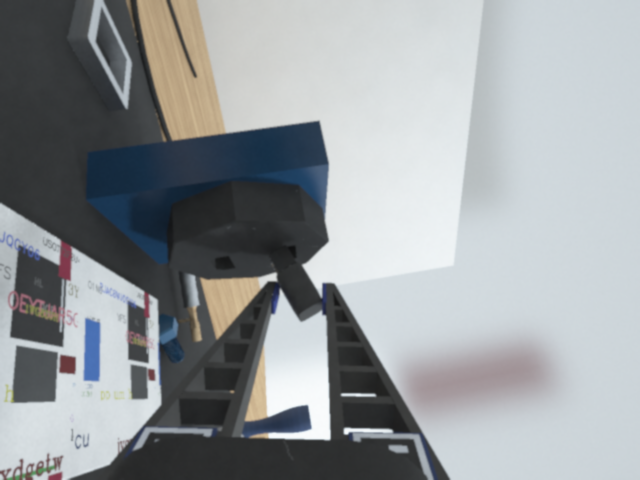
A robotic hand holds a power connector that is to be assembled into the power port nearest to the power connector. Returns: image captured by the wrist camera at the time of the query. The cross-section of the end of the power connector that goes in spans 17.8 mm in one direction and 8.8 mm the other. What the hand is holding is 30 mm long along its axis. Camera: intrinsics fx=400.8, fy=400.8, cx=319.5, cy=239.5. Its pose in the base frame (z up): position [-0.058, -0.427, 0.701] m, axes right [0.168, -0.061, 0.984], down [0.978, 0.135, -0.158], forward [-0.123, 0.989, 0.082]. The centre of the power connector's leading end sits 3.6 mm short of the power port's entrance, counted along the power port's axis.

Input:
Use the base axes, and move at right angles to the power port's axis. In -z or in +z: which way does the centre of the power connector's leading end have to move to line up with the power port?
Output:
+z
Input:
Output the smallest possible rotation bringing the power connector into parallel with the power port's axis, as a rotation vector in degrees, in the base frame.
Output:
[5, 20, 2]
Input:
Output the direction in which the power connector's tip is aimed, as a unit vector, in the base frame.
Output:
[-0.90, 0.26, -0.35]
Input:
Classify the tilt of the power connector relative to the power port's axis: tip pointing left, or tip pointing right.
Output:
Left
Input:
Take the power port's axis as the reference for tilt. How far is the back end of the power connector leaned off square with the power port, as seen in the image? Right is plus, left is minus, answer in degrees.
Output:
20°
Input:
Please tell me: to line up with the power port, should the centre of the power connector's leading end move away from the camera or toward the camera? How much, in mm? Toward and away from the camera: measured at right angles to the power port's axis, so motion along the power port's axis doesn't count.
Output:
Away, 7.4 mm
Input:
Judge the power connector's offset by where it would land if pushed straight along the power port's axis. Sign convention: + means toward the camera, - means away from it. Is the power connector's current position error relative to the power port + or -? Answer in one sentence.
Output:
The error is +.
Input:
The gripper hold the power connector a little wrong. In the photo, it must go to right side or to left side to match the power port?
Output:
Right side
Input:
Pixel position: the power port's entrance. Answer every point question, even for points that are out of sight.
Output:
[286, 253]
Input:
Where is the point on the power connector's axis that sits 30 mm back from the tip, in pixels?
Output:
[311, 311]
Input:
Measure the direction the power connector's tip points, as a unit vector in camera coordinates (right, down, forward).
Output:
[-0.51, -0.79, 0.34]
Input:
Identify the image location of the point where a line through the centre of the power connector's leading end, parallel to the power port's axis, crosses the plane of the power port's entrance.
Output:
[277, 249]
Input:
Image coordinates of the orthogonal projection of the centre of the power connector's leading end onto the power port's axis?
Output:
[287, 260]
